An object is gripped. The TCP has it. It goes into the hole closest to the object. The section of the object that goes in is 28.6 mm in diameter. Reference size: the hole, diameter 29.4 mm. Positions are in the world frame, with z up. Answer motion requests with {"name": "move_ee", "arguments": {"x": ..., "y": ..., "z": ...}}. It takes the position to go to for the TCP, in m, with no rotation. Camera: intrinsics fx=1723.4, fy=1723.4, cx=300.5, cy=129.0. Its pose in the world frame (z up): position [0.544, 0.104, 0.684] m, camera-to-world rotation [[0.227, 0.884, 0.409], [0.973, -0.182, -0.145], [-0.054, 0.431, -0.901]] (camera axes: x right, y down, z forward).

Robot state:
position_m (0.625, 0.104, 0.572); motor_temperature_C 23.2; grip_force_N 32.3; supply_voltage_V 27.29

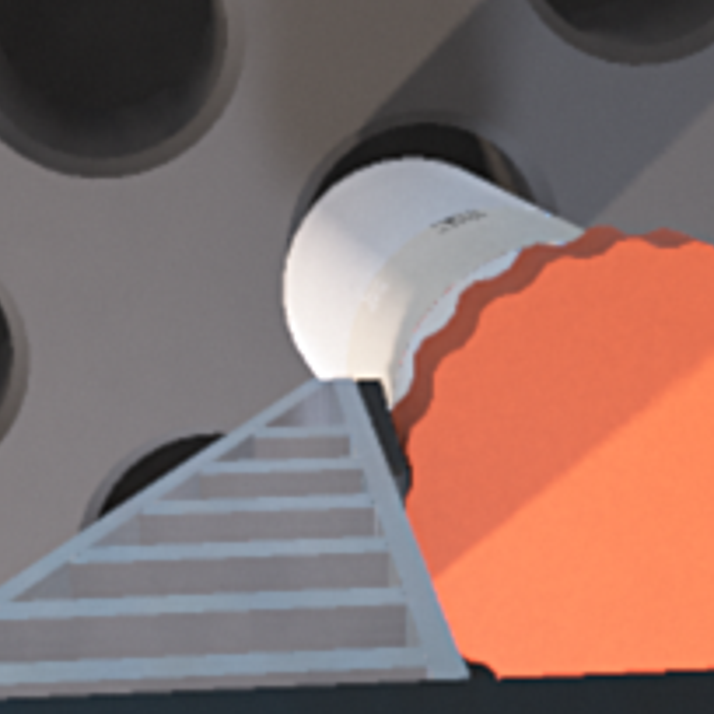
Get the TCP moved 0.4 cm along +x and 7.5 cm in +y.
{"name": "move_ee", "arguments": {"x": 0.629, "y": 0.179, "z": 0.572}}
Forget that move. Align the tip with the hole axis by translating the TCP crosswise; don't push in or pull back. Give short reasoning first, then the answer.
Now at (0.625, 0.104, 0.572)
Move by (0.000, 0.004, -0.001)
x: 0.625 + 0.000 = 0.625
y: 0.104 + 0.004 = 0.108
z: 0.572 - 0.001 = 0.571
So: {"name": "move_ee", "arguments": {"x": 0.625, "y": 0.108, "z": 0.571}}
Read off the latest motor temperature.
23.2 C
